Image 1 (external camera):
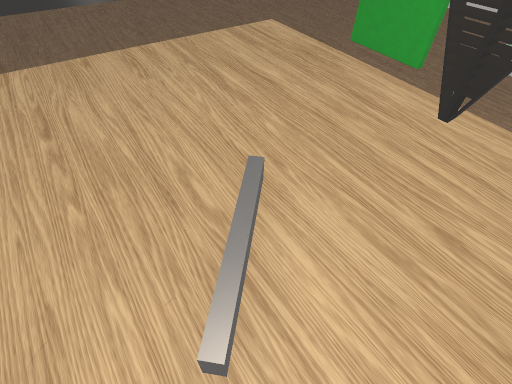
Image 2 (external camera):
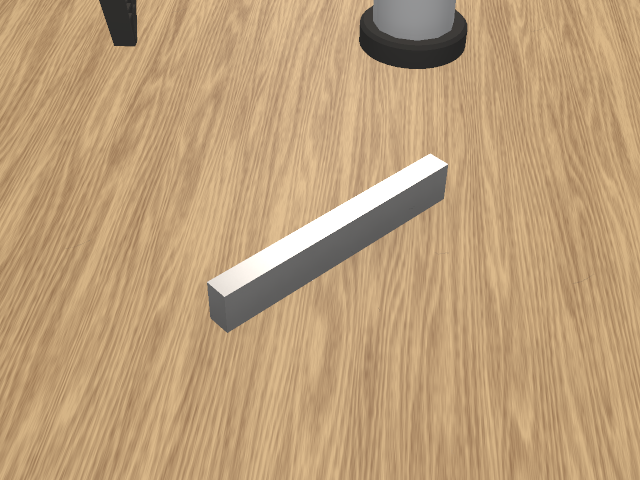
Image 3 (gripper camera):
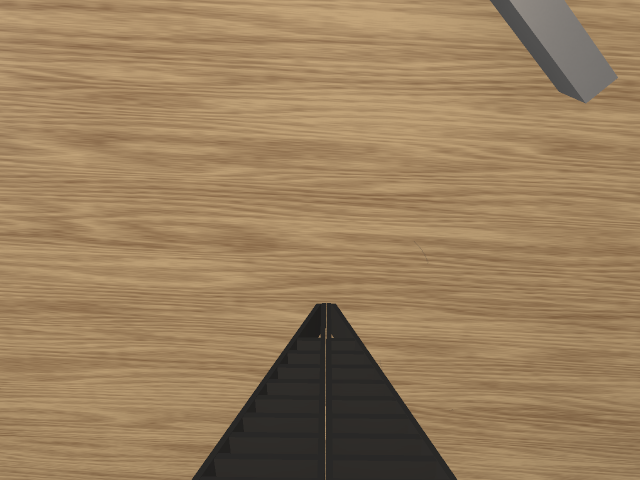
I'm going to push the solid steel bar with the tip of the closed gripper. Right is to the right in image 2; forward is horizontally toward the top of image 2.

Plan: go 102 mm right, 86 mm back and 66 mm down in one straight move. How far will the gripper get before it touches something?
All the way
